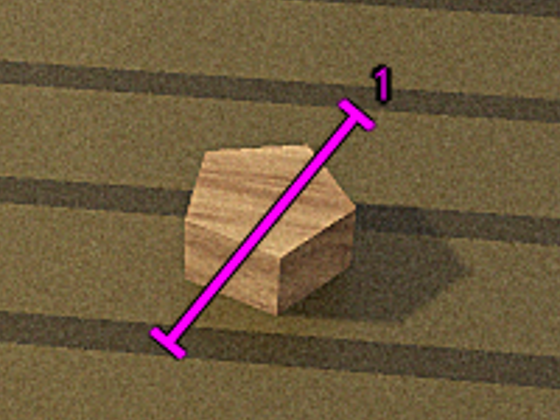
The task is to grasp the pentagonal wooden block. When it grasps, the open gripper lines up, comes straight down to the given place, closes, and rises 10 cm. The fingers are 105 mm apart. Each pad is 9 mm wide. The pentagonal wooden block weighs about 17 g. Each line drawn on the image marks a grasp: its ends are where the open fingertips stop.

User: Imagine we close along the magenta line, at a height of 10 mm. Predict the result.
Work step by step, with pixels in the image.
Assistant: Open fingertips: [167, 342] and [356, 114]
Way in: clear.
The fingers overlap it by 11 mm from their tips.
Width at the pads: 42 mm
Once gripped, the pads press on it head-on.
Weight: about 17 g
Center of mass: [265, 224], 2 mm horizontally from the middle of where it's gripped
The pads can hold that.
Answer: It's held firmly, and lifts cleanly.
